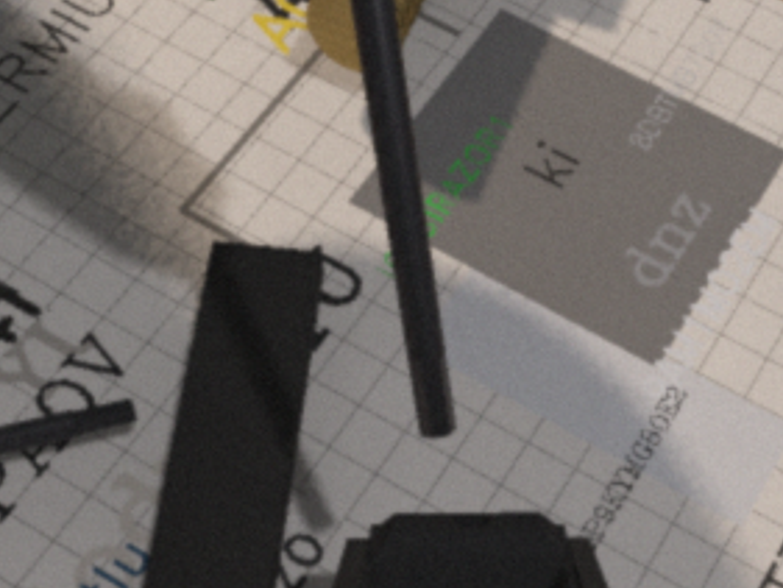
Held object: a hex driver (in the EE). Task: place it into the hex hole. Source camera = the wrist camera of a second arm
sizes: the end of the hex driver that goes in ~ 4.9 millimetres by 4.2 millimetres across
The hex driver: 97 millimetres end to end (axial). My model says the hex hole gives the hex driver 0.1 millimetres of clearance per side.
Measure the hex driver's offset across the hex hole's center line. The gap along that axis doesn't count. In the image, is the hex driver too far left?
Yes

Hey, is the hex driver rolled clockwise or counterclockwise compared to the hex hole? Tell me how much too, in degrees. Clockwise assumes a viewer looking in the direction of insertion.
Hard to tell from this view: probably between 8 degrees clockwise and 27 degrees counterclockwise. A closer look or another angle would help.

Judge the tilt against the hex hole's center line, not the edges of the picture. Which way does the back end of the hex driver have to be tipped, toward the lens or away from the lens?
Away from the lens

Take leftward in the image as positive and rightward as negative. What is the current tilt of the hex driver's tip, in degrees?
-8°
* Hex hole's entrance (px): (473, 521)
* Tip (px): (438, 433)
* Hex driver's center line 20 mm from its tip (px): (414, 274)
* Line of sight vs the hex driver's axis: 73 degrees
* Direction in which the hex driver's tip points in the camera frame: [0.13, 0.91, 0.40]
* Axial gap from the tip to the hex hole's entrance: 11.6 mm
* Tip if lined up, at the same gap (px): (473, 433)
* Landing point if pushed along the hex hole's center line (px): (439, 521)
